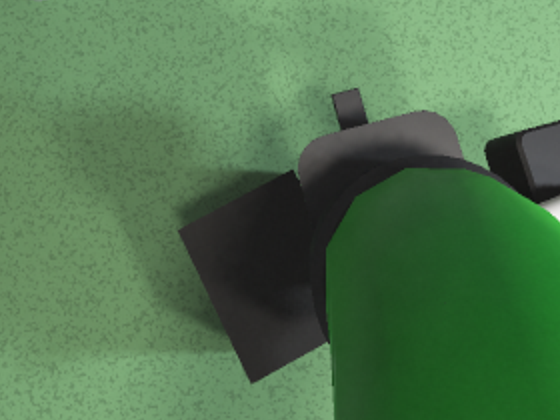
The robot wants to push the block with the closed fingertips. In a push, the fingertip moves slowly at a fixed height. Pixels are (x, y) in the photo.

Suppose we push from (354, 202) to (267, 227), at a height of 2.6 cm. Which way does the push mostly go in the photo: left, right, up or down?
left

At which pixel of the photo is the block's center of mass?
(275, 266)

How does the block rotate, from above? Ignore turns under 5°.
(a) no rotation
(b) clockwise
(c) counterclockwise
c
